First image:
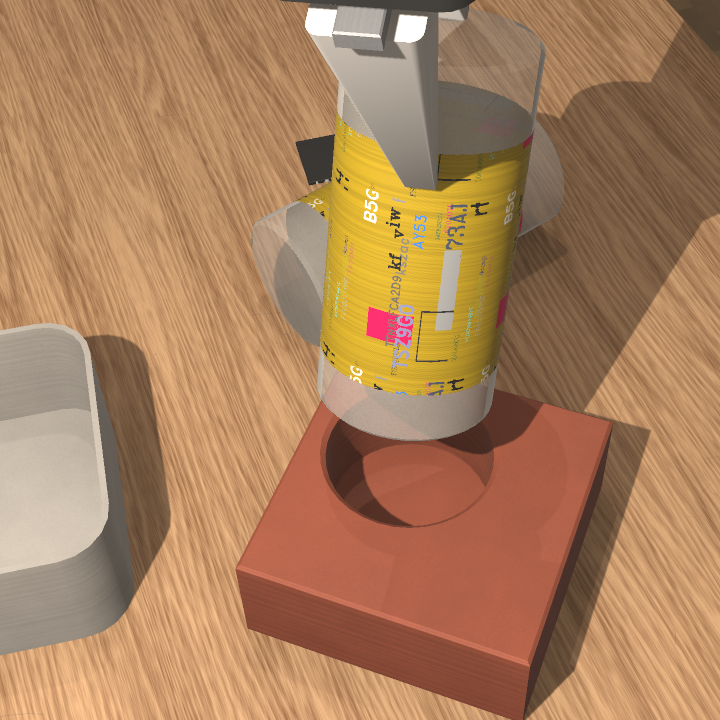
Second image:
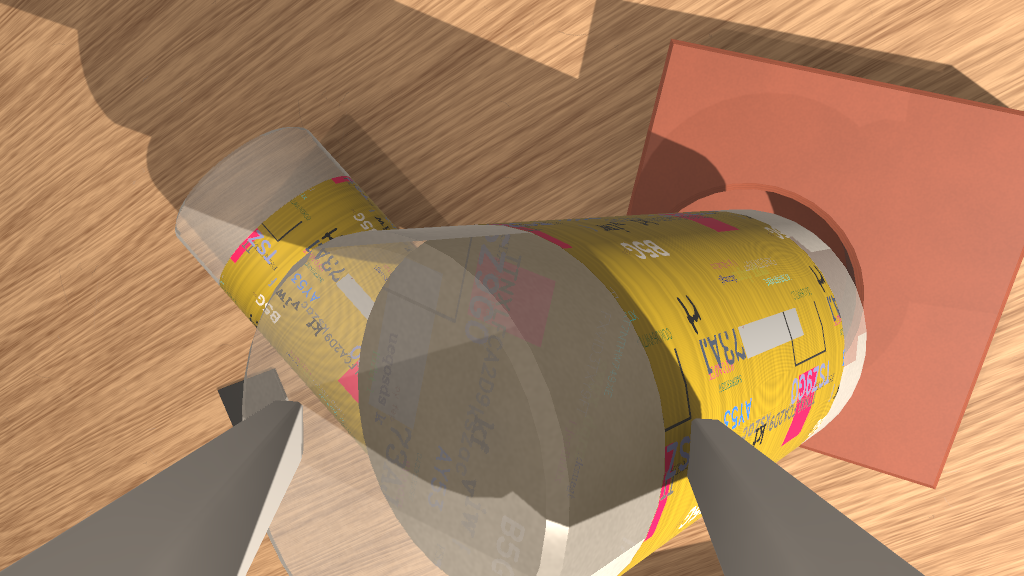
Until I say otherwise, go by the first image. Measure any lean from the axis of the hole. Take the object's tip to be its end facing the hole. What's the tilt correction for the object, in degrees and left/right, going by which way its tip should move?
6.1° right
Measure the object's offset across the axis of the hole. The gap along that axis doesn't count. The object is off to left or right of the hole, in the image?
Left
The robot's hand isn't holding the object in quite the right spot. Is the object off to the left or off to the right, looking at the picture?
It's off to the left.
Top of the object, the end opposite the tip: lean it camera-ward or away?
Camera-ward
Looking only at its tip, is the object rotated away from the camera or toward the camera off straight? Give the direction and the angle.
Toward the camera, 19.3°
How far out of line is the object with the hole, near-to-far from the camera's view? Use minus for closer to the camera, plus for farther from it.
-1.3 mm
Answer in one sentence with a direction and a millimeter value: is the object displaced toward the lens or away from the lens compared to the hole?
It is displaced 1.3 mm toward the lens.
